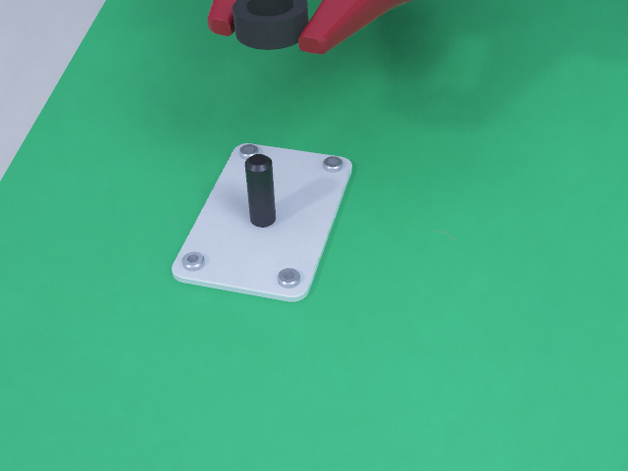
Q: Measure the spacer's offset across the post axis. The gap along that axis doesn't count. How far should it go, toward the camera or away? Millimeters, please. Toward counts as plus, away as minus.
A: +11.1 mm
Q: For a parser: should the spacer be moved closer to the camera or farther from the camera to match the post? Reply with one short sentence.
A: It should be moved closer to the camera.
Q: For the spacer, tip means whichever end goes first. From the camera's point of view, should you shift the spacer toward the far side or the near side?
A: The near side
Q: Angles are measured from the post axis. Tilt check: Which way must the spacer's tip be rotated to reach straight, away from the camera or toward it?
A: The tip must be rotated 3° away from the camera.
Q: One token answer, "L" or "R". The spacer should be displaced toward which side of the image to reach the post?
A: L
